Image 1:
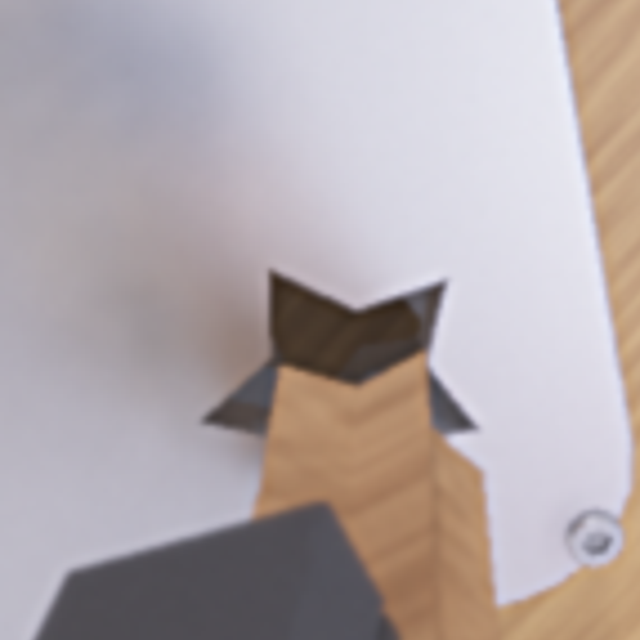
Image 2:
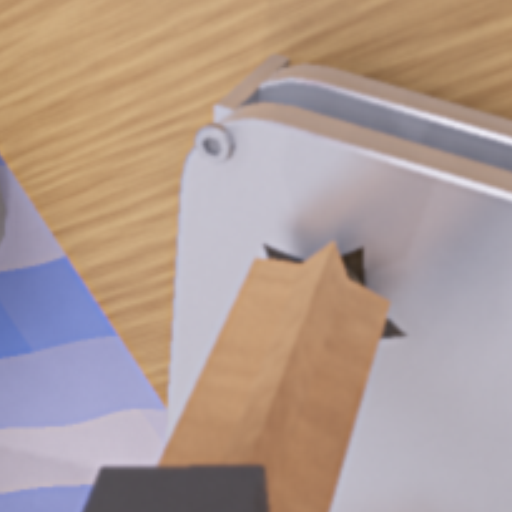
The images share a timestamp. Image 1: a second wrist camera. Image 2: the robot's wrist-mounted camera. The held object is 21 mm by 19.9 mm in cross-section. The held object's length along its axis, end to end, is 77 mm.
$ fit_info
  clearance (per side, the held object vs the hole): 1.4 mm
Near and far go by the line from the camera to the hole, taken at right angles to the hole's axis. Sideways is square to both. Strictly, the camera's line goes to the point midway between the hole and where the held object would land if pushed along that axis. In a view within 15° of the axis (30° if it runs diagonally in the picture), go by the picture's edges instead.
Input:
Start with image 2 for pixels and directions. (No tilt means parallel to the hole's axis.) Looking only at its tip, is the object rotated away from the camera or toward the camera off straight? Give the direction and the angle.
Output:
Toward the camera, 3°
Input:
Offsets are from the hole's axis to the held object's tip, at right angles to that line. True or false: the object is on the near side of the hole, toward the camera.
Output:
True
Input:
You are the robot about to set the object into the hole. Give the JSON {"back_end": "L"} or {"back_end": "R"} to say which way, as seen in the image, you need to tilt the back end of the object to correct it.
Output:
{"back_end": "L"}
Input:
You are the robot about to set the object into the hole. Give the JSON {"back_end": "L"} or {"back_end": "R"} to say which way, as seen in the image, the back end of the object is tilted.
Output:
{"back_end": "R"}
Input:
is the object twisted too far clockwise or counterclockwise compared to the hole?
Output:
counterclockwise
